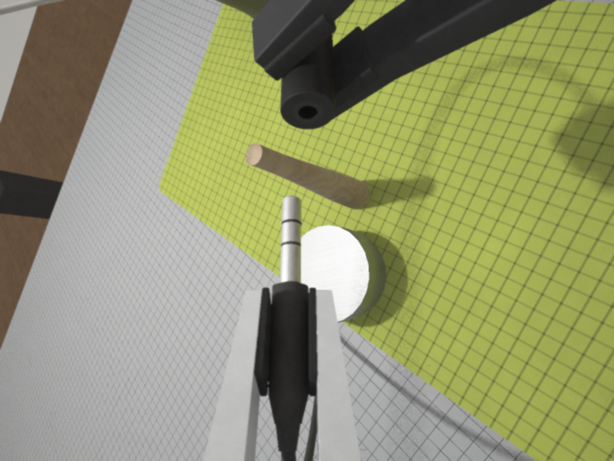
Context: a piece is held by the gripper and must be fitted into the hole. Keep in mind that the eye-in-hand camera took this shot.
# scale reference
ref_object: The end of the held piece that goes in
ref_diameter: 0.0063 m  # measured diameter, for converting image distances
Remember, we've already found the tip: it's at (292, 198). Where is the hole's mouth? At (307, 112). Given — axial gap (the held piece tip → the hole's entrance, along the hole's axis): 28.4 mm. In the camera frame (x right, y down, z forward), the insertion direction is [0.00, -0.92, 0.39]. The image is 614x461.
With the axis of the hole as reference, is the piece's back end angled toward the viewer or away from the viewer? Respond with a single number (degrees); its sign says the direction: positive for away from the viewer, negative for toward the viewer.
-1
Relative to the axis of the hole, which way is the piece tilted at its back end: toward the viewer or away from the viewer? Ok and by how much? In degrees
toward, 1 degree
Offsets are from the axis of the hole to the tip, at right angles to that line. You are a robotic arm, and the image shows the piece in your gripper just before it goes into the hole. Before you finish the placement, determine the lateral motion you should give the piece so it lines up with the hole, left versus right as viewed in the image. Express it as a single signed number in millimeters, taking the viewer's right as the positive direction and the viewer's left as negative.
+5.1 mm
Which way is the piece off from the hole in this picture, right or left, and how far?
Left, 5.1 mm
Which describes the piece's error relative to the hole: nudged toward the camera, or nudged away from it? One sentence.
It's nudged away from the camera.
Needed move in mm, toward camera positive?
8.8 mm
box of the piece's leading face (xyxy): [285, 195, 298, 201]
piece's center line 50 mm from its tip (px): (289, 357)
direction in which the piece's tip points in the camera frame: [0.00, -0.91, 0.41]
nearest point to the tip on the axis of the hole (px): (308, 185)
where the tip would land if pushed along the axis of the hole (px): (293, 129)
